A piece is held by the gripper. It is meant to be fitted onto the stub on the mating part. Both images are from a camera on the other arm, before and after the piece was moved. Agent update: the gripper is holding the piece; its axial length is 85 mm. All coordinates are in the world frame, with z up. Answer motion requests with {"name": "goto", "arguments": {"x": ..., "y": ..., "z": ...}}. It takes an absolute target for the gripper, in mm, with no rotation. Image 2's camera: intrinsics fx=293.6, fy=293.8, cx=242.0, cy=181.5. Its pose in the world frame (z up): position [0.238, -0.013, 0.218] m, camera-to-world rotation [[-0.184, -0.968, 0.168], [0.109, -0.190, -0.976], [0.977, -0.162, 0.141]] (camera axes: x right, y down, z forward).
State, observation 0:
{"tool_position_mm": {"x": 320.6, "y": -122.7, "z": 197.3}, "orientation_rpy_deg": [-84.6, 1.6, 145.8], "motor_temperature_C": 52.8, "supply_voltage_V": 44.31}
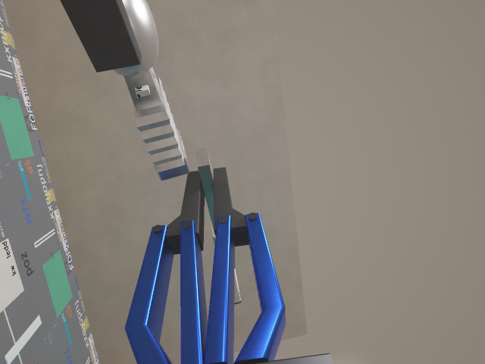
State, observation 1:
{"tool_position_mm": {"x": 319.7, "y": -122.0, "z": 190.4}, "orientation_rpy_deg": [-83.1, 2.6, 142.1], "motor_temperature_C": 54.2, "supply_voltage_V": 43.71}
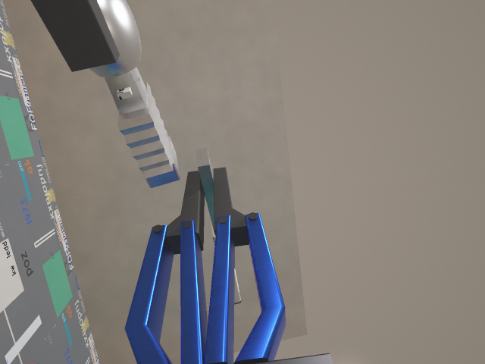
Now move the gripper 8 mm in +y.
{"name": "goto", "arguments": {"x": 319.7, "y": -114.0, "z": 190.4}}
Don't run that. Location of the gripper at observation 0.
{"x": 320.6, "y": -122.7, "z": 197.3}
